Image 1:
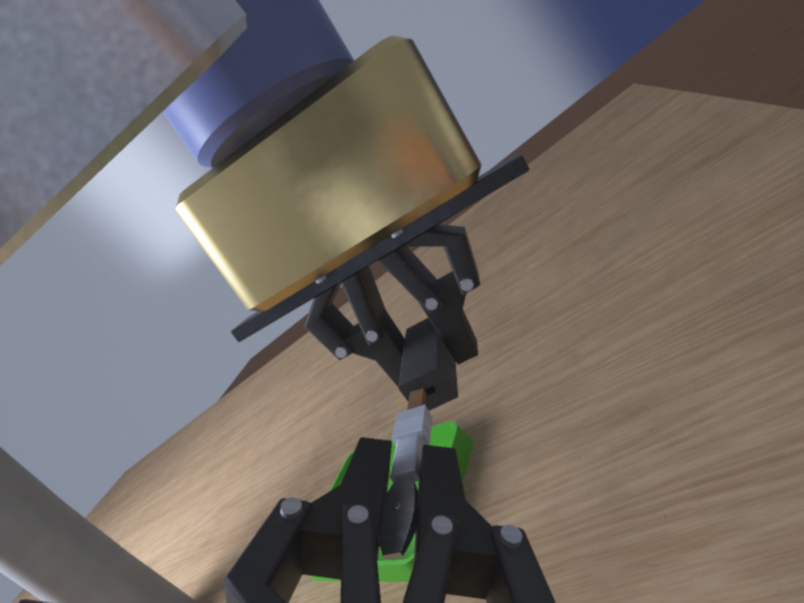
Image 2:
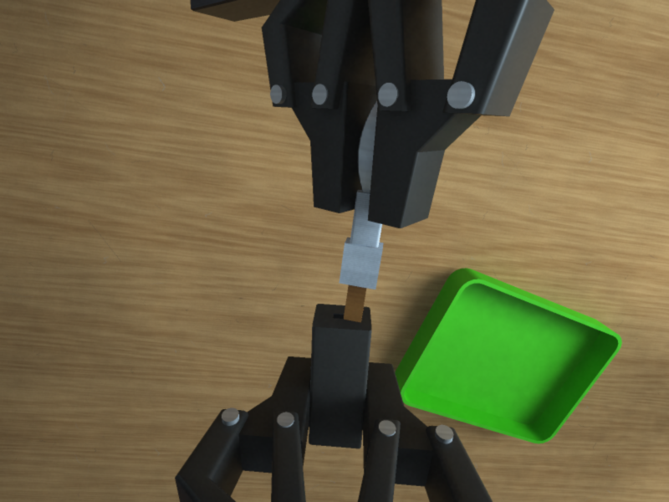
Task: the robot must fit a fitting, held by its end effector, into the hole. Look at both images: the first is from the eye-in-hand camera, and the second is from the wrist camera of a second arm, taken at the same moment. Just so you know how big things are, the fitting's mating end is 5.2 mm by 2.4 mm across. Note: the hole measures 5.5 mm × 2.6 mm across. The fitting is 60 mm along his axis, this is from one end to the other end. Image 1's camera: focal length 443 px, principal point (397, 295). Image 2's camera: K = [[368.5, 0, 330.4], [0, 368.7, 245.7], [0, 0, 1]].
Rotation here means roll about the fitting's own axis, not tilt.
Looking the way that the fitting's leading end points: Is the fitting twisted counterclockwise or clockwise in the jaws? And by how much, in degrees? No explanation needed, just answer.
Counterclockwise, 31°

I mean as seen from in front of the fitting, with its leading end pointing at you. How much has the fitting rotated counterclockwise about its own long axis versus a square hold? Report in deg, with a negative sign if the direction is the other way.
-31

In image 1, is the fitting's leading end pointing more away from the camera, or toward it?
Away

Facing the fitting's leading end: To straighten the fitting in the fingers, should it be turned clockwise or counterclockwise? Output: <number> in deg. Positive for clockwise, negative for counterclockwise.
-31

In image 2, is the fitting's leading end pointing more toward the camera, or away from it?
Away

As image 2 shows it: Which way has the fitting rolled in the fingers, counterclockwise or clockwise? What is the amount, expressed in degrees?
Counterclockwise, 31°
